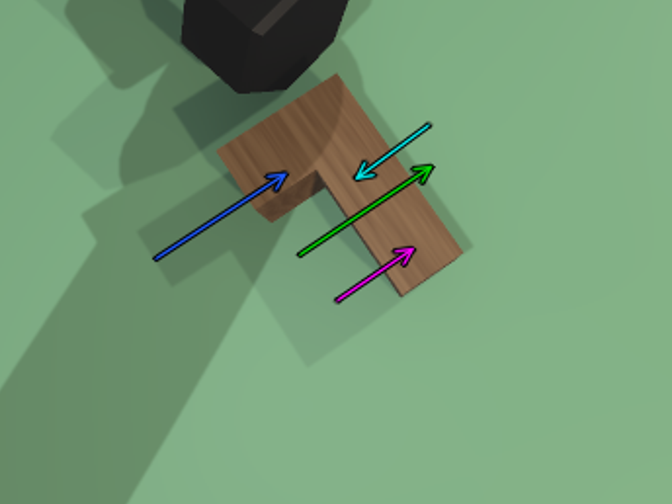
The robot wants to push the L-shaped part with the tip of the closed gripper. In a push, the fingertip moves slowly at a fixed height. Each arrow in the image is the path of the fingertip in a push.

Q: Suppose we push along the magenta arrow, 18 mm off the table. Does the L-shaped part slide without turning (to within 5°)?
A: No
